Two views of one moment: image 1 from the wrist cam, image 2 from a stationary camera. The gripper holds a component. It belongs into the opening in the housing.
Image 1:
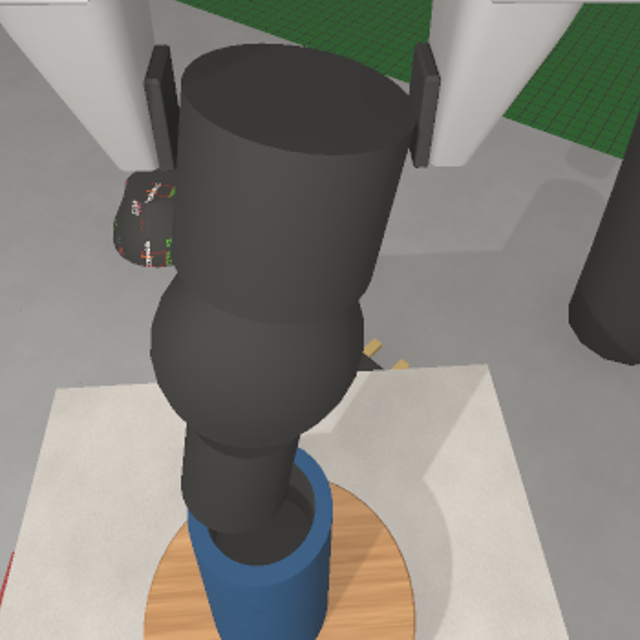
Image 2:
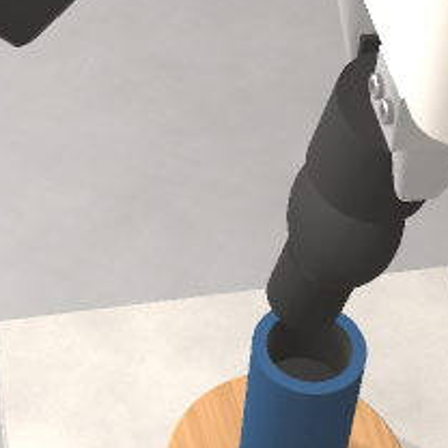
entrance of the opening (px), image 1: (260,506)
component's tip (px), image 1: (234,484)
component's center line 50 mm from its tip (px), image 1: (261,324)
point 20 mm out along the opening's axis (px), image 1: (256,467)
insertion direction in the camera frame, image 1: [-0.02, 0.75, 0.66]
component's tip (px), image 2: (303,298)
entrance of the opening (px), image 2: (309,346)
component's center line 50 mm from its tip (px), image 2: (349,206)
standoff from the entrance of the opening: 17.7 mm
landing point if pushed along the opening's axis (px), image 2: (297,334)
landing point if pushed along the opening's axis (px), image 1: (239,518)
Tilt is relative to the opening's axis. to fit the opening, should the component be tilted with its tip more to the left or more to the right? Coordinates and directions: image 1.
right
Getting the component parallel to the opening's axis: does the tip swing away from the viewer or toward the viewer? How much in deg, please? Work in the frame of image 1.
away, 5°
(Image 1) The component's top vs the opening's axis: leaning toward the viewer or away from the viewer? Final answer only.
away
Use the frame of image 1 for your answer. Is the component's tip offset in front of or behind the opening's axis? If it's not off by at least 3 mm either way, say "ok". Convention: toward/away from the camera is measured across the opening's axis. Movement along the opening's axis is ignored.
ok
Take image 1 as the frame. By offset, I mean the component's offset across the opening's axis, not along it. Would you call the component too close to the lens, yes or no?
Yes
